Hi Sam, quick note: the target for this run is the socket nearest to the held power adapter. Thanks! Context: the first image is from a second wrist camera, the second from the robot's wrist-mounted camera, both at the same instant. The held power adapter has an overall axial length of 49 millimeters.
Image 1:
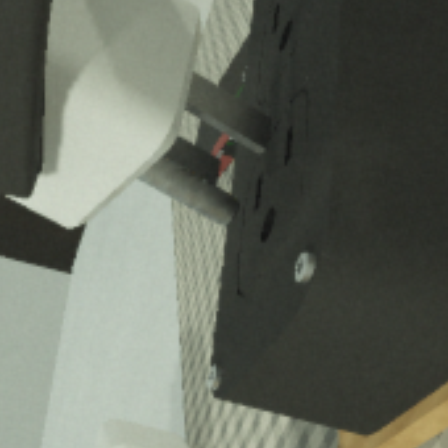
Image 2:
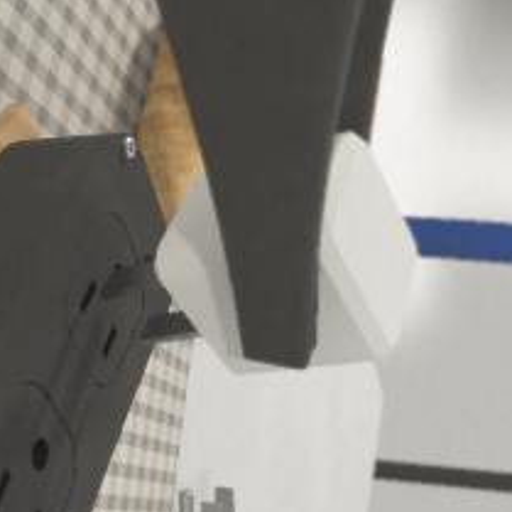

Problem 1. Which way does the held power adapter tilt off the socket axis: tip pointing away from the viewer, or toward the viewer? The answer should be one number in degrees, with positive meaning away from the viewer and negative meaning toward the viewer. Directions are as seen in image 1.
+12
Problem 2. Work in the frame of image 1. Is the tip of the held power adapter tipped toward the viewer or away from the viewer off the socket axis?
away
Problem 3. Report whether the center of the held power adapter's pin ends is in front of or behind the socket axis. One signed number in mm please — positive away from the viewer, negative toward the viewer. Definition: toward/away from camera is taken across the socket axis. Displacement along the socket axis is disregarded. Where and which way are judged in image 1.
-2.3
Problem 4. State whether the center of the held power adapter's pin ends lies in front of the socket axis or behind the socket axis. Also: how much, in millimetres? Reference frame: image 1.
in front, 2.3 mm
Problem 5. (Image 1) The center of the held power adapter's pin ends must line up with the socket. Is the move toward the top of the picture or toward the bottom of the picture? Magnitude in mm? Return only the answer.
down, 0.4 mm
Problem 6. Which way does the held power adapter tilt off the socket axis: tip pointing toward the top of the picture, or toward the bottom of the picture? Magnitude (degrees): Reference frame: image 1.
down, 14 degrees
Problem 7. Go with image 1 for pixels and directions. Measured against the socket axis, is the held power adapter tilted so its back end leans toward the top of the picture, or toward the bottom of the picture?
up
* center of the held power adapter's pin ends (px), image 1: [236, 183]
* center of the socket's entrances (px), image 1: [270, 194]
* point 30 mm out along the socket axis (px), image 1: [87, 146]
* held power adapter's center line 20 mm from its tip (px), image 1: [129, 121]
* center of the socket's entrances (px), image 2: [108, 300]
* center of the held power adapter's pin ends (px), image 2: [136, 288]
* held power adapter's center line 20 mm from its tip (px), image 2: [224, 270]
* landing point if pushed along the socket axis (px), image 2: [107, 288]
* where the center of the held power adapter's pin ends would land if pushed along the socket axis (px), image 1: [275, 193]
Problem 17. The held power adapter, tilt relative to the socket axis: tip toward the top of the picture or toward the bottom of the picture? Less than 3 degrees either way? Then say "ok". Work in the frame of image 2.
down
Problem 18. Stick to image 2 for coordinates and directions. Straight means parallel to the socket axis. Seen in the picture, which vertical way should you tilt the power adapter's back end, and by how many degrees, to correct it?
Down, 10°
